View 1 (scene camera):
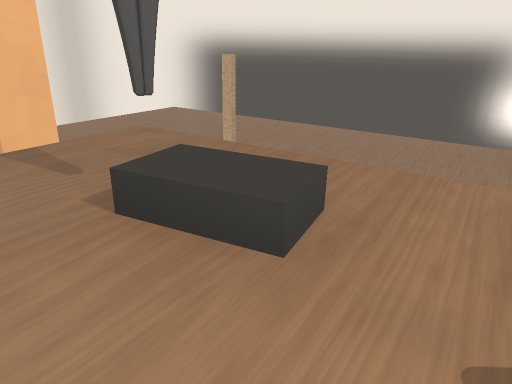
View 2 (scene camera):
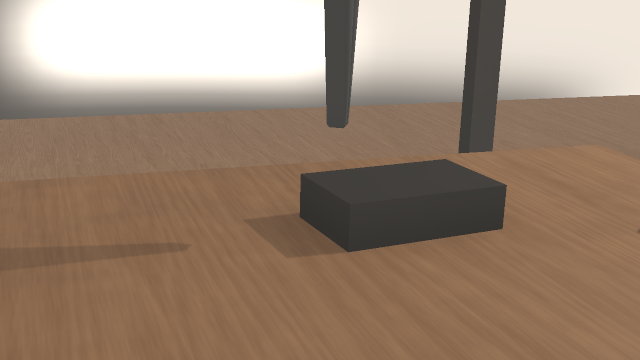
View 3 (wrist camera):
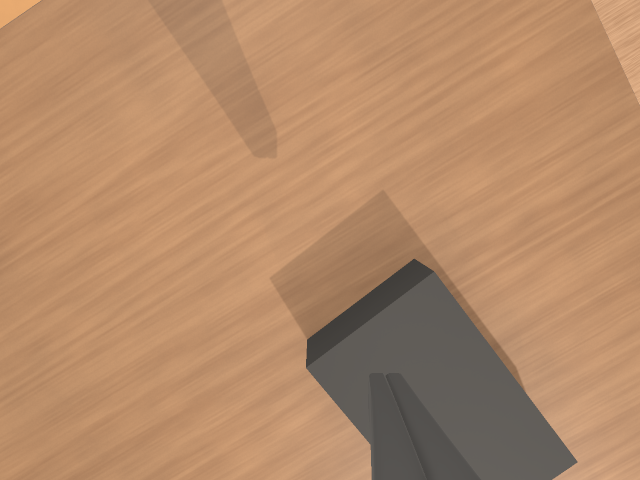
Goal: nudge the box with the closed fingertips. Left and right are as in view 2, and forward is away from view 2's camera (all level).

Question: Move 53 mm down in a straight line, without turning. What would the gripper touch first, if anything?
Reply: The box
